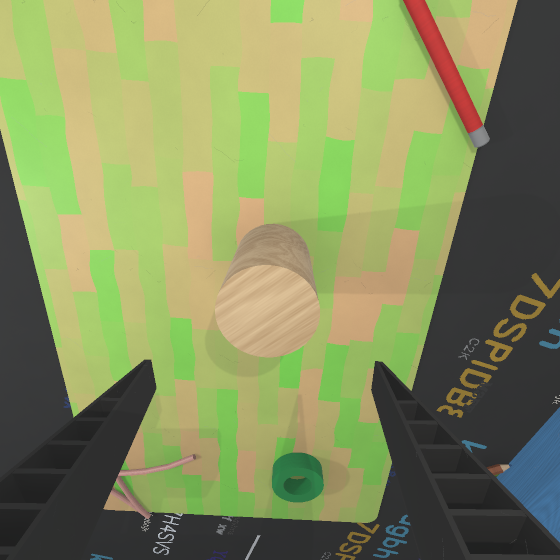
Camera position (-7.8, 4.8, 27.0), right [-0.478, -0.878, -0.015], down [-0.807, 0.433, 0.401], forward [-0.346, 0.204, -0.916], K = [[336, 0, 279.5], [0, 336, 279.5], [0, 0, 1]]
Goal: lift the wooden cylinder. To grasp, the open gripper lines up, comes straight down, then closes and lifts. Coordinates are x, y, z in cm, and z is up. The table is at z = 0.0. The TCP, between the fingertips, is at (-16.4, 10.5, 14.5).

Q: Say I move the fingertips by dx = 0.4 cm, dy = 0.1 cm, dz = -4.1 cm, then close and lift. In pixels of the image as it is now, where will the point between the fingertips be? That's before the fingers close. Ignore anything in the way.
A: (262, 322)

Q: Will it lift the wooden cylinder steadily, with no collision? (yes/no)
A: no
